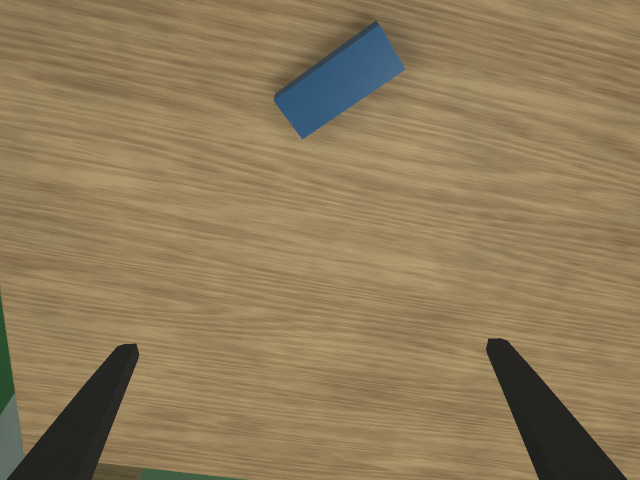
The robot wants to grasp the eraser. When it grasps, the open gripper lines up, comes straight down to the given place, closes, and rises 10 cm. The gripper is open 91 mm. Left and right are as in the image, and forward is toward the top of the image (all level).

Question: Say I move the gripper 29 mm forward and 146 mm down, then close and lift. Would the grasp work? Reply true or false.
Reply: true

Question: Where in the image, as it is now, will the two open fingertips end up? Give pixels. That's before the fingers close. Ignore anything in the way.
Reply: [215, 87] and [404, 86]

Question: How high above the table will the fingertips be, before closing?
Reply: 6 mm
